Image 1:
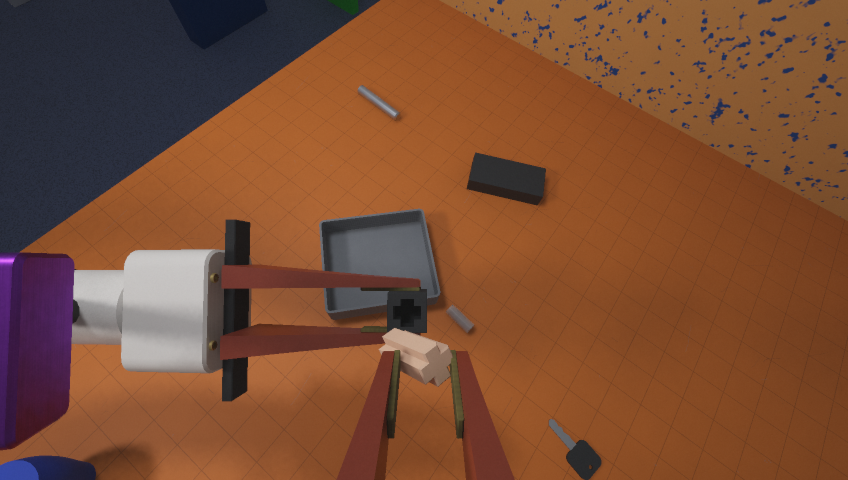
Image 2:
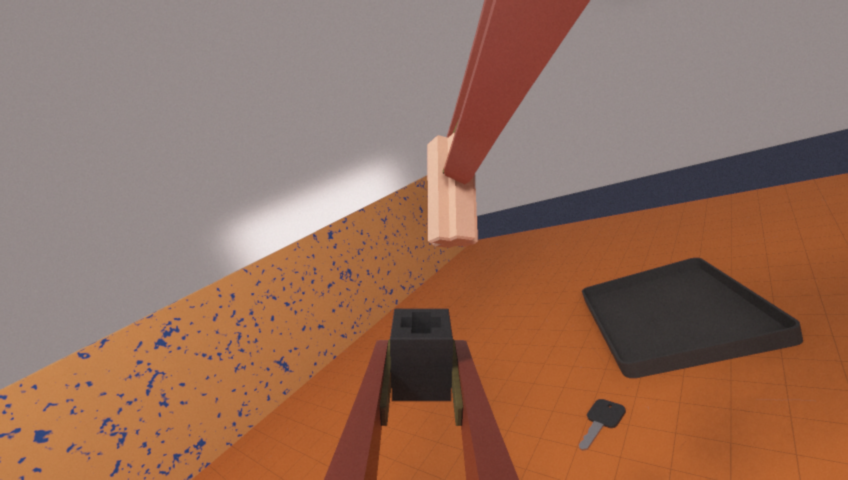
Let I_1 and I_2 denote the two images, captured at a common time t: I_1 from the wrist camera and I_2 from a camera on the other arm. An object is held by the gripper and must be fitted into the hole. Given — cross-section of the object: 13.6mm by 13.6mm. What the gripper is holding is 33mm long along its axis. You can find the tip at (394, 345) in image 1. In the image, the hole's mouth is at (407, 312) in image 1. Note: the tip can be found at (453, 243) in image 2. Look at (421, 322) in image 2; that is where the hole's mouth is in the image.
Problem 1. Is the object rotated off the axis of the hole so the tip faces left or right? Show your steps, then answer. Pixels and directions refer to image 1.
Tip at (394, 345)
30 mm back along its center line: (433, 363)
If it were straight, that would be at (387, 366)
The difference has a component of 45.8 px right
At about 2.97 px/mm, that's 45.8 / 2.97 = 15.4 mm
Its tail end leans asin(15.4 / 30) = 31° that way, so its tip points left
Answer: left
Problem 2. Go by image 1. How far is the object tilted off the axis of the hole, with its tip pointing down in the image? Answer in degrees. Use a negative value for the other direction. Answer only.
0
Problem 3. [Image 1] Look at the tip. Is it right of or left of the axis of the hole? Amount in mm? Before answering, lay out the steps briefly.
Tip at (394, 345), hole at (407, 312)
Gap along the axis ≈ 29.0 mm
Pushed straight in, it lands at (399, 332)
Its miss has a component of 7.6 px left
Scale that way ≈ 2.03 px/mm
Offset = 7.6 / 2.03 = 3.7 mm
Answer: left, 3.7 mm
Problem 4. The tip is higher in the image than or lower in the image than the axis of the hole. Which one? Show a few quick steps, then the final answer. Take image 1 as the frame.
Tip at (394, 345), hole at (407, 312)
Gap along the axis ≈ 29.0 mm
Pushed straight in, it lands at (399, 332)
Its miss has a component of 19.5 px down in the image
Scale that way ≈ 2.05 px/mm
Offset = 19.5 / 2.05 = 9.5 mm
Answer: lower
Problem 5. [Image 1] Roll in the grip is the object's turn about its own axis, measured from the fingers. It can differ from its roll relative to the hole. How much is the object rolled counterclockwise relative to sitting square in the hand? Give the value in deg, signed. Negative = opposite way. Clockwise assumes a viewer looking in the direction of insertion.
28
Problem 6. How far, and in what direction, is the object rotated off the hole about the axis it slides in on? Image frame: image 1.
28 degrees counterclockwise
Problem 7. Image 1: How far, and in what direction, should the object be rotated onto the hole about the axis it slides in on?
28 degrees clockwise
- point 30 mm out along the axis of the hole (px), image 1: (403, 323)
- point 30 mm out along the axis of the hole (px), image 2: (421, 236)
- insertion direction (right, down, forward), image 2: [0.00, 0.95, 0.32]
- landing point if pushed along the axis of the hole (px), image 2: (450, 328)
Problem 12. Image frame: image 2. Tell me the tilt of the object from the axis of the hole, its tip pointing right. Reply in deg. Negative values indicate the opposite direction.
1
